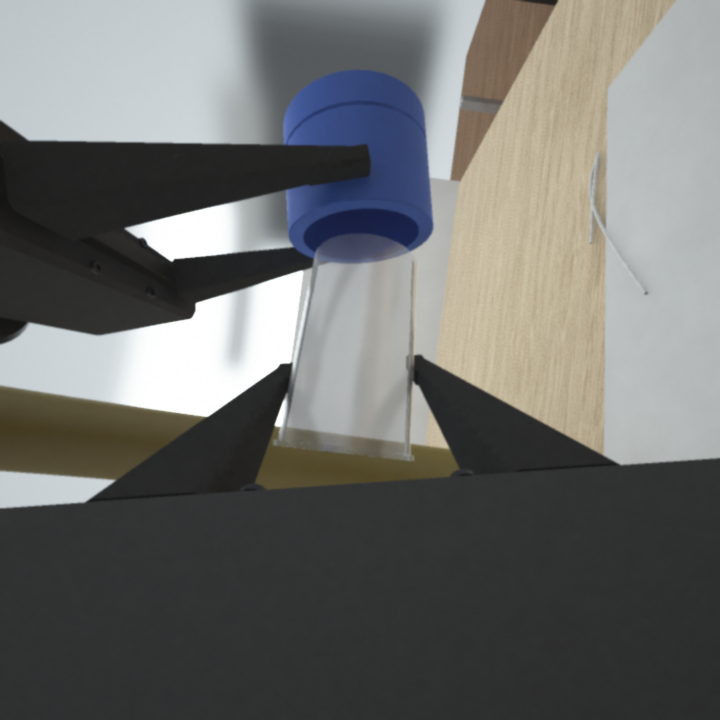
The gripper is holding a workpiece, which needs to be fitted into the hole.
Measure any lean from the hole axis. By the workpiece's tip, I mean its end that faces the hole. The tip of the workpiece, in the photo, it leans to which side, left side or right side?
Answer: right
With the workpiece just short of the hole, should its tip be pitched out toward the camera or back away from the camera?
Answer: Out toward the camera
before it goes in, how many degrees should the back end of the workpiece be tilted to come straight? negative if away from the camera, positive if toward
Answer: -12°
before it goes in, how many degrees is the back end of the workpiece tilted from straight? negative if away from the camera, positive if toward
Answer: +12°
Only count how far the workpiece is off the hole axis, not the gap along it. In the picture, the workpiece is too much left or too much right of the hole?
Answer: Too much right
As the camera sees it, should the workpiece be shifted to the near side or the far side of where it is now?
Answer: the near side
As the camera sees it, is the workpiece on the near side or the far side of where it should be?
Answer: the far side
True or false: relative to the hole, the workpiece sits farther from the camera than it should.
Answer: True
